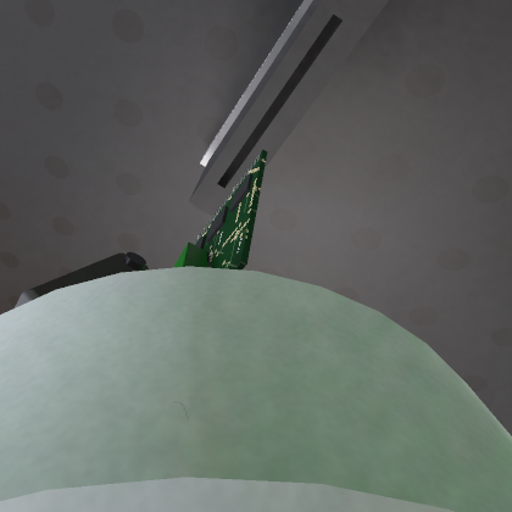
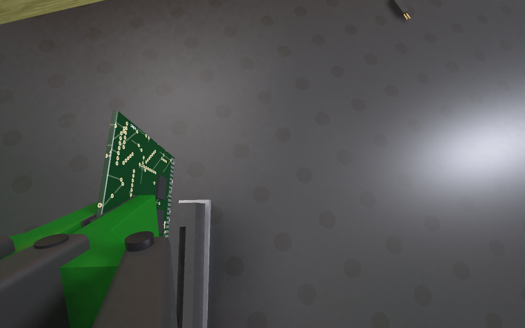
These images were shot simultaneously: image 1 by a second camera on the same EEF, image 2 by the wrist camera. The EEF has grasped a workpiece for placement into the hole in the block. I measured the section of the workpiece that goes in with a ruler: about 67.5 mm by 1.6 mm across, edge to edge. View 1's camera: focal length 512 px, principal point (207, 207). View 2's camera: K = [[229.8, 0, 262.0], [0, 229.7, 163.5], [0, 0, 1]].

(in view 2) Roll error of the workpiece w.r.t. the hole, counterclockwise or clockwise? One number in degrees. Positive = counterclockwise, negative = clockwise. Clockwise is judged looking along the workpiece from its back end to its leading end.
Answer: 0
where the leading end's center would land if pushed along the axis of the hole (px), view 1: (222, 191)
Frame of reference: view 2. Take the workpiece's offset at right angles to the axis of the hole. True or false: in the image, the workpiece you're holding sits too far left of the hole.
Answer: True
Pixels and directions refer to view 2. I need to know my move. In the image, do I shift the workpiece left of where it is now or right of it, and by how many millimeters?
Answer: Right of it, 3 mm
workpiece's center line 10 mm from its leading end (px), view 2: (158, 227)
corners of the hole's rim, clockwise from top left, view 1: (333, 14), (342, 20), (224, 188), (217, 183)
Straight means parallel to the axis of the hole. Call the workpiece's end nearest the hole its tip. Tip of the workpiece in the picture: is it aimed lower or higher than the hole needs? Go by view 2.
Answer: lower
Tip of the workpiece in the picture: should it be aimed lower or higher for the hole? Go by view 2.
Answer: higher
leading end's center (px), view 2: (167, 227)
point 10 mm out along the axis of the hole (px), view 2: (174, 302)
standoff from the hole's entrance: 22 mm
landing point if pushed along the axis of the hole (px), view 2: (179, 224)
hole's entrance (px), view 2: (180, 294)
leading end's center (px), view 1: (211, 222)
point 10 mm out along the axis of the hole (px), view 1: (269, 122)
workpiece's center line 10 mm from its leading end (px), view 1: (205, 242)
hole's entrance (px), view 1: (273, 111)
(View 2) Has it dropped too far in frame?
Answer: No
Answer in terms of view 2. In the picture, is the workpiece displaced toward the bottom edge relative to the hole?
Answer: No
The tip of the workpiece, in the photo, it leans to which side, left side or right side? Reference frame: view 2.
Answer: right
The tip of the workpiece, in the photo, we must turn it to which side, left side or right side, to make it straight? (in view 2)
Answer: left
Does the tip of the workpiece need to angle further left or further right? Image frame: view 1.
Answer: Further right
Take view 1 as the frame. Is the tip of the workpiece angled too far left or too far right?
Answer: Too far left
